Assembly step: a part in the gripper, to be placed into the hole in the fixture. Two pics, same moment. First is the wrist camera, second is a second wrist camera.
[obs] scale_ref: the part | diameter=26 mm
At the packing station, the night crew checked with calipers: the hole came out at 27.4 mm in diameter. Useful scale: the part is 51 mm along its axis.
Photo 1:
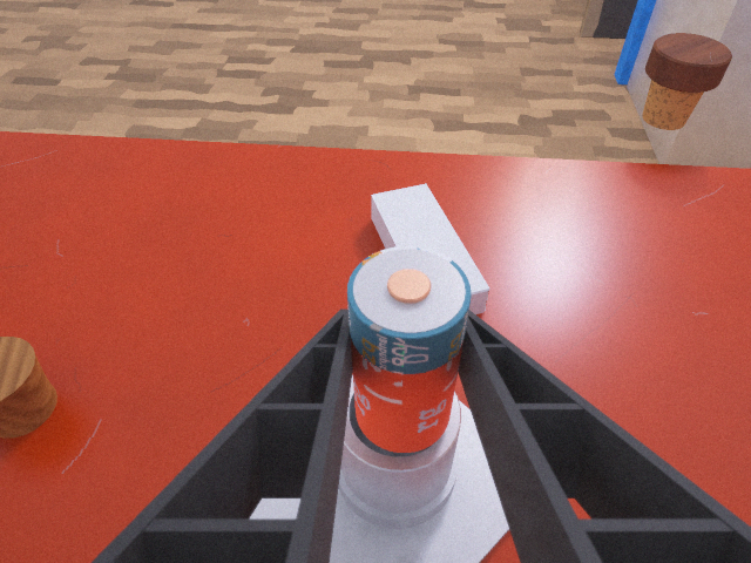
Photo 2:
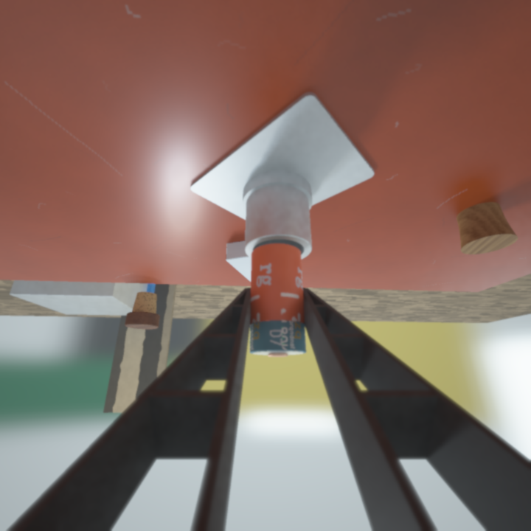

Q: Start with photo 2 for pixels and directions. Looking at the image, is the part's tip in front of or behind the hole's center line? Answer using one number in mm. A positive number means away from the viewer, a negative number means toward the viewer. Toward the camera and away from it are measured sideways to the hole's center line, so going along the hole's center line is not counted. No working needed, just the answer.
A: -0.8
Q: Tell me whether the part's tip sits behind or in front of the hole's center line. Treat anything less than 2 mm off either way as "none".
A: none
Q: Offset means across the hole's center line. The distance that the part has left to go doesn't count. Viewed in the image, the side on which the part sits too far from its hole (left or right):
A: Left
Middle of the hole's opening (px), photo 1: (398, 410)
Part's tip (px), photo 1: (402, 409)
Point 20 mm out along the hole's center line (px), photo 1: (399, 370)
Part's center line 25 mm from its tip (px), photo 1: (405, 356)
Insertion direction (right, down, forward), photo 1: [0.00, 0.68, 0.73]
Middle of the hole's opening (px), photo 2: (278, 251)
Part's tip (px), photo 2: (276, 254)
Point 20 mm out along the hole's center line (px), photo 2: (279, 287)
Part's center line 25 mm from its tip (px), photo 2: (276, 300)
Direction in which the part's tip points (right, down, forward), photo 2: [0.00, -0.94, 0.35]
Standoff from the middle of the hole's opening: 2.0 mm
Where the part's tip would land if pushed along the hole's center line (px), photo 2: (275, 250)
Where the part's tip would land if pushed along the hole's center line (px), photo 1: (402, 412)
